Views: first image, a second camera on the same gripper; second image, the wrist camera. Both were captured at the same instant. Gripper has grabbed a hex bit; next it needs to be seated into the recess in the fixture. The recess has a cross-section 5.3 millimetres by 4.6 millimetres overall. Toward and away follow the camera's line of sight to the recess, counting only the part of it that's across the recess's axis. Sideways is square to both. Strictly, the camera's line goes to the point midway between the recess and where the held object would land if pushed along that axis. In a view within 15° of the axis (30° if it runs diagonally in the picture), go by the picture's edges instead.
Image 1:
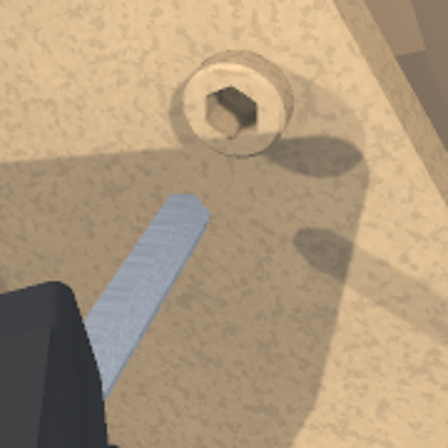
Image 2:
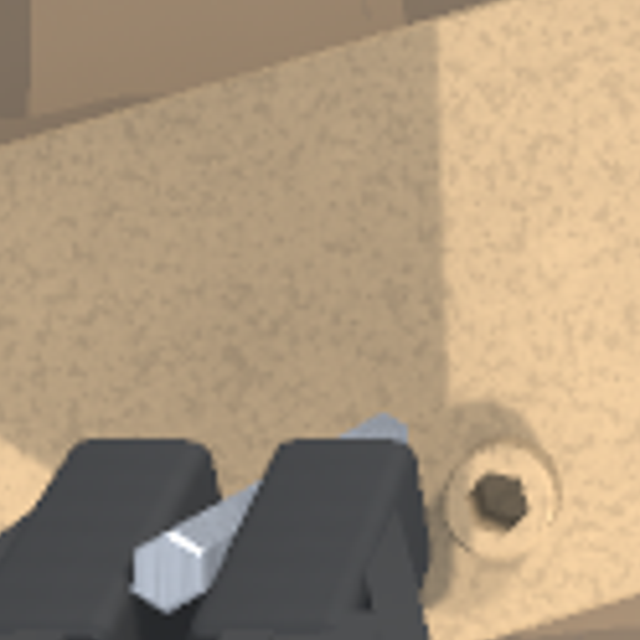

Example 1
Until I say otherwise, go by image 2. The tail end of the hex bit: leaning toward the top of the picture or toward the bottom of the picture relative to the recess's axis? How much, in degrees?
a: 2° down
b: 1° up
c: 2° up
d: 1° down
c
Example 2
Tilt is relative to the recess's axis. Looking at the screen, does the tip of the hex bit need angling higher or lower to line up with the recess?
Higher
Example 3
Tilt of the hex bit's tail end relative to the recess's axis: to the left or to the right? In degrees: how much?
Left, 1°
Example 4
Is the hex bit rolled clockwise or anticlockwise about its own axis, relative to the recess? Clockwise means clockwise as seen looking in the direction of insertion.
Clockwise
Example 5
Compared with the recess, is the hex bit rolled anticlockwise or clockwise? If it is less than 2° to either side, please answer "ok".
Clockwise
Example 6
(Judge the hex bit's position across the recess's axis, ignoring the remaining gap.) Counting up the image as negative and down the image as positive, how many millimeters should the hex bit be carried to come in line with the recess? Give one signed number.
+5.4 mm
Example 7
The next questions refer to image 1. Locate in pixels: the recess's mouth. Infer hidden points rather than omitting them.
[231, 113]
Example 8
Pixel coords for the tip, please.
[188, 211]
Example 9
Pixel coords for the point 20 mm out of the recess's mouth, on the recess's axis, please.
[146, 243]
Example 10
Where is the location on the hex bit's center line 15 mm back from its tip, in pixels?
[119, 320]
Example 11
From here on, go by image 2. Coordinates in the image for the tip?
[383, 440]
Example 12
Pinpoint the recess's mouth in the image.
[497, 503]
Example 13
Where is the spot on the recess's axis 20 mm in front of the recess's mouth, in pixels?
[433, 579]
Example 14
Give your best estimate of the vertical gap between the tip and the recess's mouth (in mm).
1.8 mm
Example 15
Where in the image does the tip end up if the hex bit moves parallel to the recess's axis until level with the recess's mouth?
[390, 435]
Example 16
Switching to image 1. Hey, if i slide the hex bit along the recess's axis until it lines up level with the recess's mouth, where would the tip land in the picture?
[195, 200]
